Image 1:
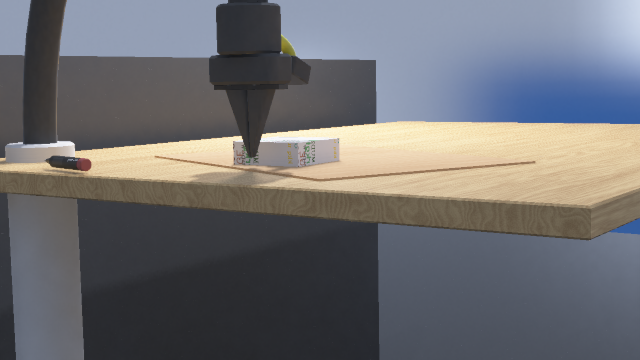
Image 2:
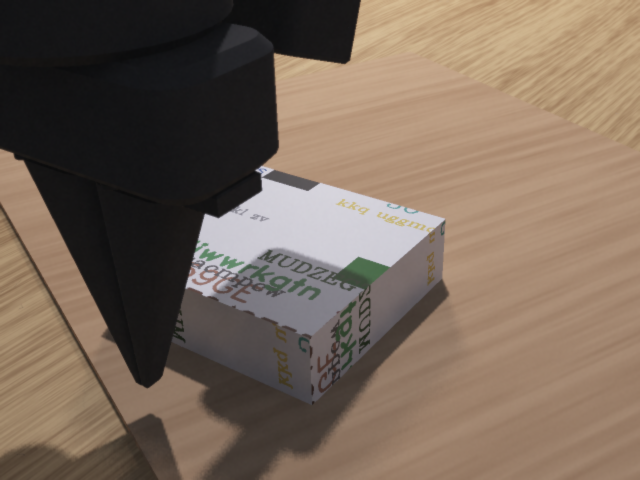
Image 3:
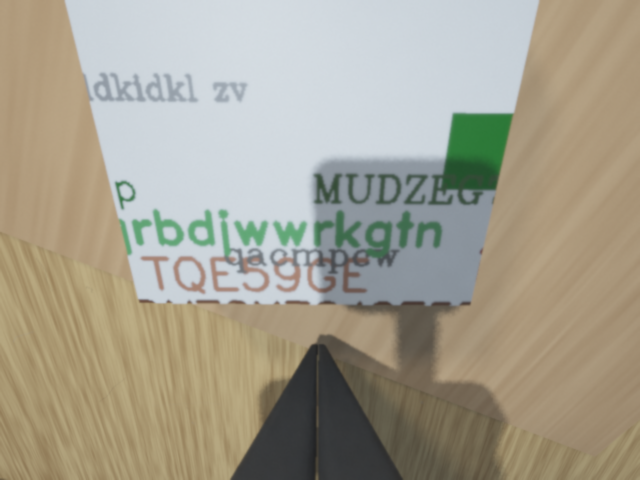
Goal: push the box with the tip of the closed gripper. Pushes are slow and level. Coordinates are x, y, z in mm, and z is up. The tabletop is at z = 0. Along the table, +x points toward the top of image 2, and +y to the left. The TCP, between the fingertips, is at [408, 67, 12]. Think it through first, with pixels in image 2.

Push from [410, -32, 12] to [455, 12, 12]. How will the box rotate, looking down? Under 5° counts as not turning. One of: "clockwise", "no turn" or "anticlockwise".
Center of mass: [281, 267]
Path: [454, 369] to [318, 293]
Looking along the push, its line passes 1 mm left of the center of mass.
That leaves almost no lever to turn it.
Answer: no turn
